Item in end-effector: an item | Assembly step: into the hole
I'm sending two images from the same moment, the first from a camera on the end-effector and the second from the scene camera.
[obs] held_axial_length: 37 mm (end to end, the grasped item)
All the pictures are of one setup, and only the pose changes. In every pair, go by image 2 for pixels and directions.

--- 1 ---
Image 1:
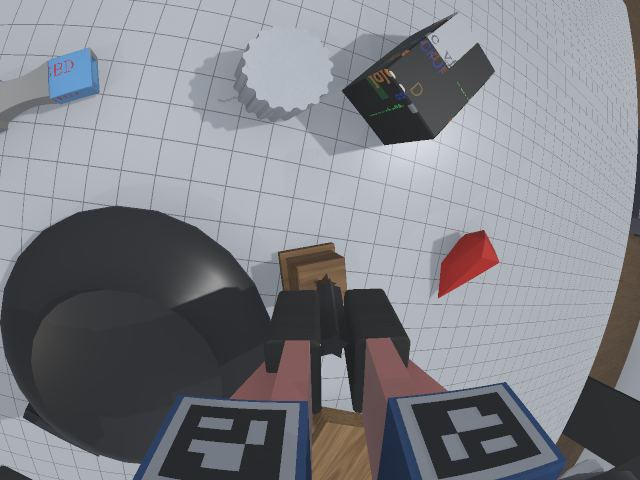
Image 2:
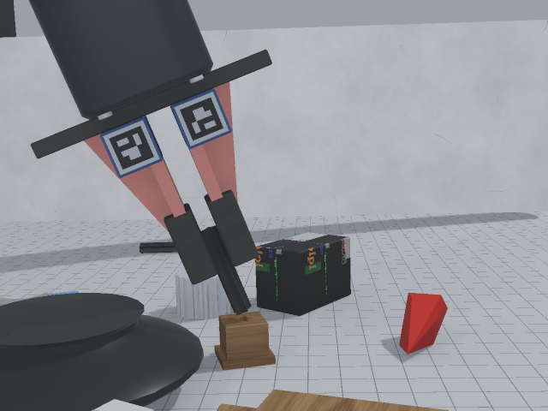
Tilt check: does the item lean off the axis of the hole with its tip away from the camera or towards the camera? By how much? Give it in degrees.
away, 4°
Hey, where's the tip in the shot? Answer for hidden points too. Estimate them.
(242, 310)
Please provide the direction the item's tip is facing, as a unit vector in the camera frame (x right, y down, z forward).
[0.36, 0.91, 0.21]
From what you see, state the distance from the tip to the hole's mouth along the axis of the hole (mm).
3.3 mm

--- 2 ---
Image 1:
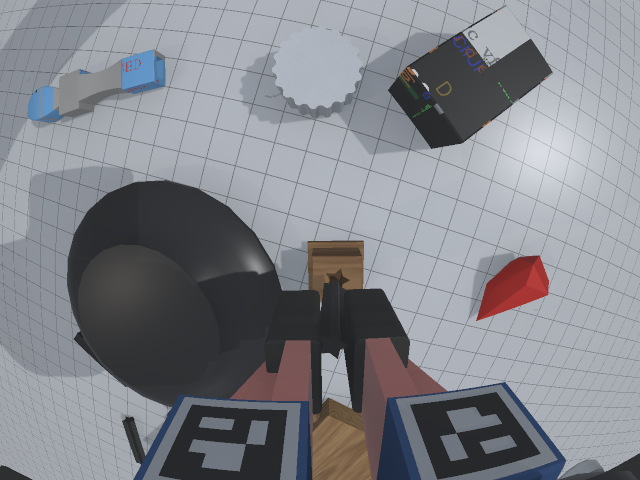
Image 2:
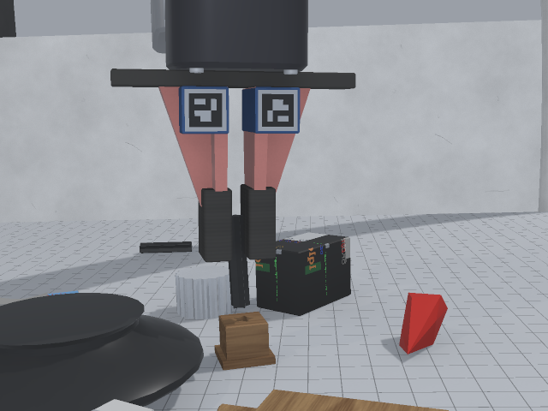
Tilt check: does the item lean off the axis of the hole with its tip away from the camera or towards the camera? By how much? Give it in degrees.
0°
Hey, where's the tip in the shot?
(240, 306)
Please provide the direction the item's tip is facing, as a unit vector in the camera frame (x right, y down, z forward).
[0.06, 0.99, 0.14]
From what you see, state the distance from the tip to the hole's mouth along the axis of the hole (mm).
5.8 mm

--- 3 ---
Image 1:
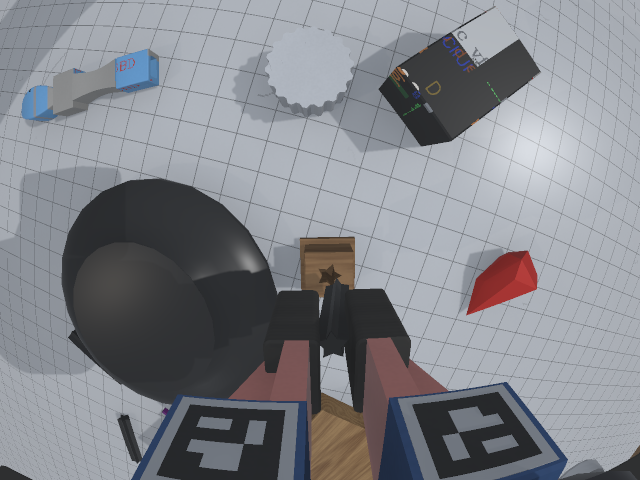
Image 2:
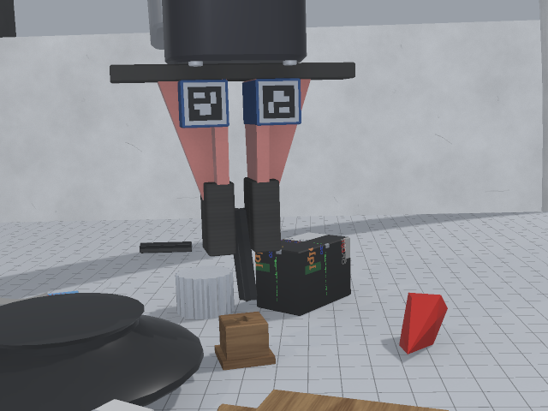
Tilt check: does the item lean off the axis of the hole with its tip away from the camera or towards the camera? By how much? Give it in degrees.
away, 1°
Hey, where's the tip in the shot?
(249, 299)
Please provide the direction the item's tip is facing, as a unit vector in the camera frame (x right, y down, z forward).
[0.12, 0.98, 0.16]
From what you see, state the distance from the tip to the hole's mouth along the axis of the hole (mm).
8.5 mm

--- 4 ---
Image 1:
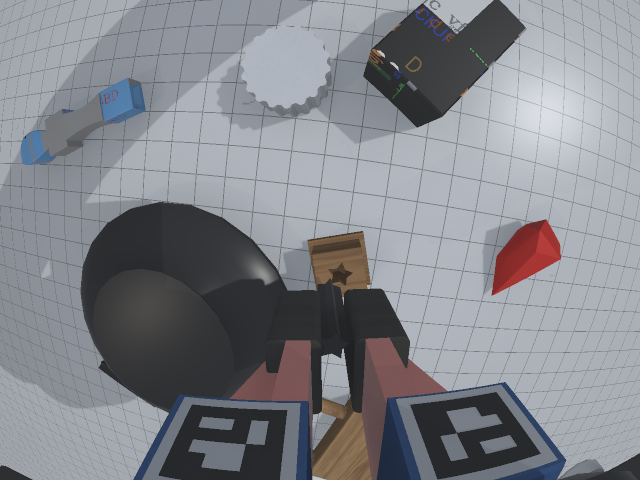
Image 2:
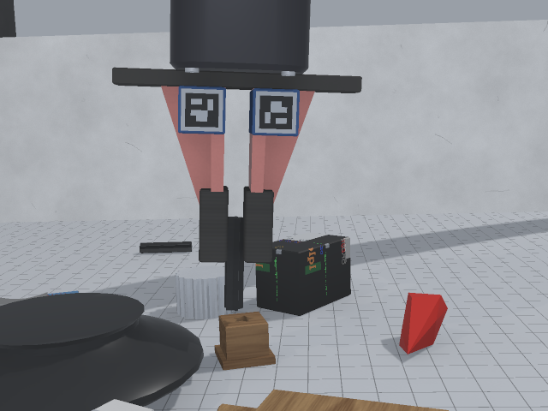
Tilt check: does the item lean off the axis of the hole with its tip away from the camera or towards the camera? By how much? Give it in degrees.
towards, 1°
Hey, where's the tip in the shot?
(233, 308)
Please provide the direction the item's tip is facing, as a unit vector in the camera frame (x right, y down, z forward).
[-0.03, 0.99, 0.12]
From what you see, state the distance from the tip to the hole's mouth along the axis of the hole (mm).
5.4 mm

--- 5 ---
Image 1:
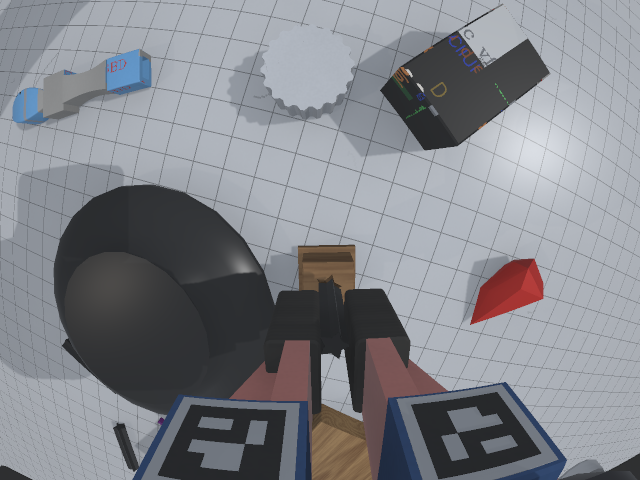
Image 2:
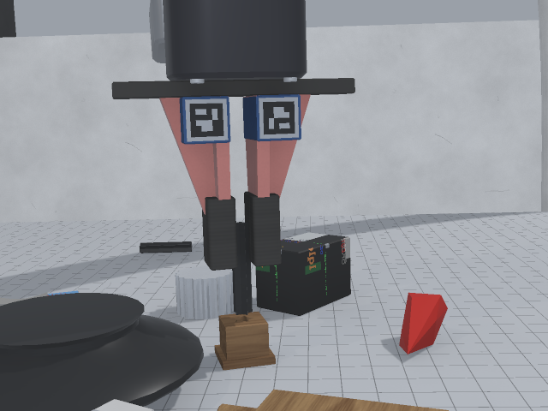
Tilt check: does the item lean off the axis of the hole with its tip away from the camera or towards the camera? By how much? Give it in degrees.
0°
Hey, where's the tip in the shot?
(242, 312)
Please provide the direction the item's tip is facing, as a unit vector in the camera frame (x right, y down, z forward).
[0.03, 0.99, 0.14]
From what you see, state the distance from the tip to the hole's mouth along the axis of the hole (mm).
2.5 mm
